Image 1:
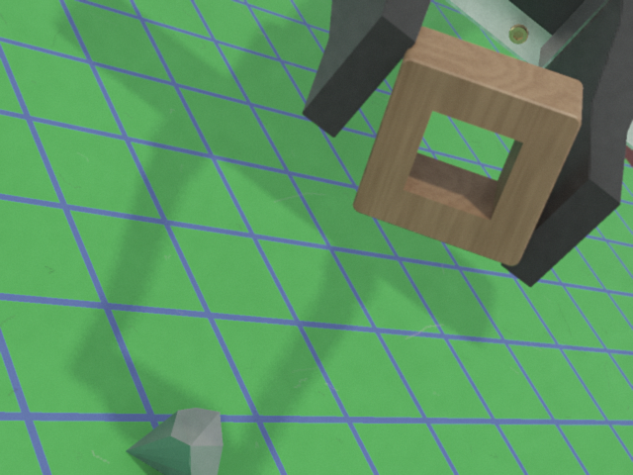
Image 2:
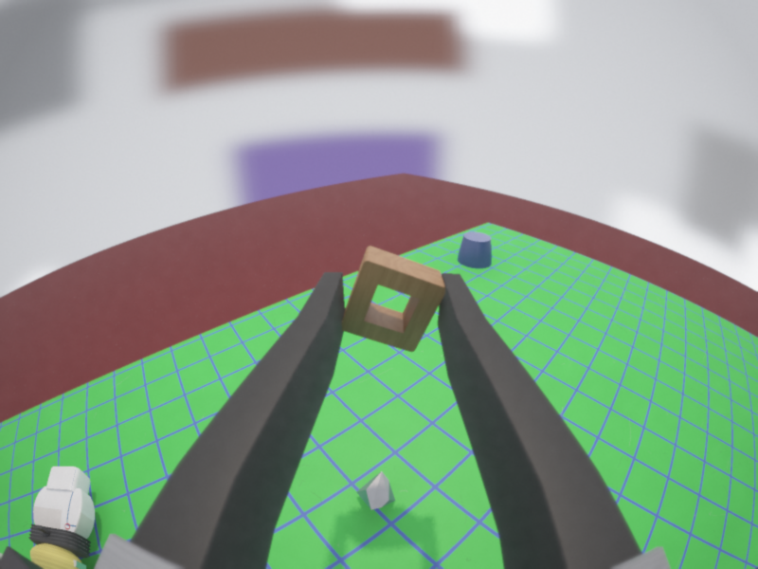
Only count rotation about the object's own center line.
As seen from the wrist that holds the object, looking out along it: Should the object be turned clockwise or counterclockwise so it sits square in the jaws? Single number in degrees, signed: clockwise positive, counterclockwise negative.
-20

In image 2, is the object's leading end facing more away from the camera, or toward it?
away

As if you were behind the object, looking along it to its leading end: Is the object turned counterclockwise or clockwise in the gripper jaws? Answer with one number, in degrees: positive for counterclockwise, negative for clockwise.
-20
